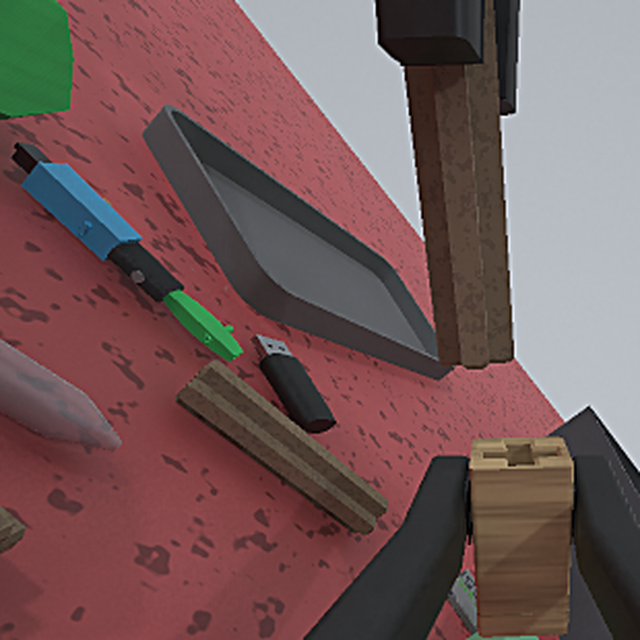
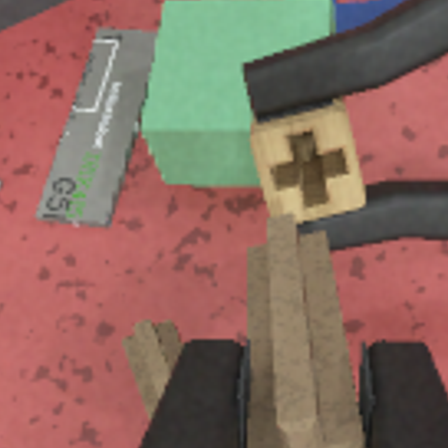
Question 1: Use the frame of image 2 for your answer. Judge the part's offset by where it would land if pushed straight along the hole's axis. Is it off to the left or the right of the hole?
left
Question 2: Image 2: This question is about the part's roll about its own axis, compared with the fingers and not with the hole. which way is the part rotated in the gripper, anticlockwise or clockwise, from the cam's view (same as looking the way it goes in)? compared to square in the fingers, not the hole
anticlockwise
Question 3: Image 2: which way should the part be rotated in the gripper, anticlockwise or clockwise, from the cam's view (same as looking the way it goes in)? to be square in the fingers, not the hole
clockwise
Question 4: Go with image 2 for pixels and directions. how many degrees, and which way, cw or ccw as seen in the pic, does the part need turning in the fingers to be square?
12° cw
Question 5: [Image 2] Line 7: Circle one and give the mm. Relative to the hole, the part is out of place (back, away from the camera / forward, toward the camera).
Back, away from the camera, 9.4 mm
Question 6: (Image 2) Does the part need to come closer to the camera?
Yes.
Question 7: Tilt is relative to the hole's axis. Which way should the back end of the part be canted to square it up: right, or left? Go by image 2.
It should be canted left.
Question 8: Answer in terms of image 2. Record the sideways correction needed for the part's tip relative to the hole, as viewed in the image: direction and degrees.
Right, 2°
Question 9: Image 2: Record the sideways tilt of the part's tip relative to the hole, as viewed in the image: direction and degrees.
Left, 2°
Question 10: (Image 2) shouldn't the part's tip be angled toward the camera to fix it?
no
